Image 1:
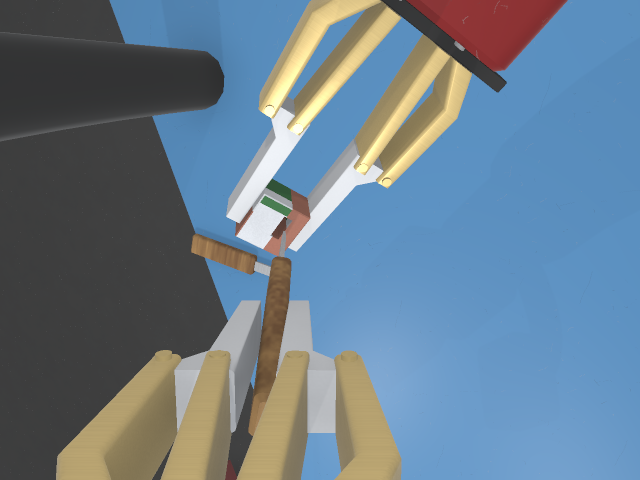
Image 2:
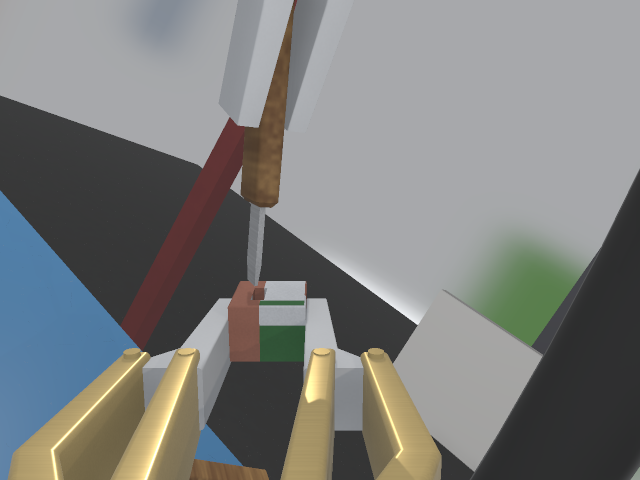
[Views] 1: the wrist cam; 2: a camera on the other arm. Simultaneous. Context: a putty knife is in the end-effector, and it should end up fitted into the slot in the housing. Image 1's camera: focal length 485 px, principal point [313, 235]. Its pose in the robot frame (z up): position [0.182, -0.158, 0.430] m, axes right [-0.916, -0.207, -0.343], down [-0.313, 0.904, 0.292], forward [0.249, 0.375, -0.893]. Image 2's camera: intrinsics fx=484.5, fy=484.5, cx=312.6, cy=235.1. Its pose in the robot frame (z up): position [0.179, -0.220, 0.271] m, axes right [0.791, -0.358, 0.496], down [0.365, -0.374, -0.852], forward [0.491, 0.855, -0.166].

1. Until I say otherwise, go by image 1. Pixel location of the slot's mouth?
[281, 228]
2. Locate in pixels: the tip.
[283, 238]
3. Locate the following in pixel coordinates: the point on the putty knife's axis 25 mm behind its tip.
[280, 267]
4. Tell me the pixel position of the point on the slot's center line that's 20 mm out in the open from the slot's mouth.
[282, 251]
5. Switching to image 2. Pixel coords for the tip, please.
[252, 282]
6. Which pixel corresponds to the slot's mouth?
[259, 293]
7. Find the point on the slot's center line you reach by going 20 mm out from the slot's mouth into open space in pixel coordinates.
[257, 242]
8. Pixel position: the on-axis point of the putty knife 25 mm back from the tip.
[257, 218]
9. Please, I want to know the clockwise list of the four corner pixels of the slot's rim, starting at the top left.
[254, 287], [267, 287], [263, 300], [250, 300]
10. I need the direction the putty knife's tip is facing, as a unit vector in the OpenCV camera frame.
[-0.09, 0.98, 0.19]
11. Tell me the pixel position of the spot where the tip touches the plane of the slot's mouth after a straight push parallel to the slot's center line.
[252, 291]
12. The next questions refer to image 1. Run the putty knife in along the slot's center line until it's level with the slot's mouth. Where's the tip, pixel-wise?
[282, 234]
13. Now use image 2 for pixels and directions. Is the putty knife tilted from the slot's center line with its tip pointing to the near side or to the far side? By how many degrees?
1° to the near side
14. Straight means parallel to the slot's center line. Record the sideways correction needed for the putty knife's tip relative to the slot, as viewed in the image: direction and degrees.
Right, 6°
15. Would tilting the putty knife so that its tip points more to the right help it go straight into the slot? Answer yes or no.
yes
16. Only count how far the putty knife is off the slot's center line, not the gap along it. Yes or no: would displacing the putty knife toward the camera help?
Yes
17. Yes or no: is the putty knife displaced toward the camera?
No
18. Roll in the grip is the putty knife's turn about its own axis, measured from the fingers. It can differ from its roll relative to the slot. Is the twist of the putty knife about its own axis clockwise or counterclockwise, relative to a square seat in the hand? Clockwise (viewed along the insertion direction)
clockwise
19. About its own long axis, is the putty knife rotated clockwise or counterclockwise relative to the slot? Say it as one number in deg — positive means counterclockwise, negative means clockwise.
24
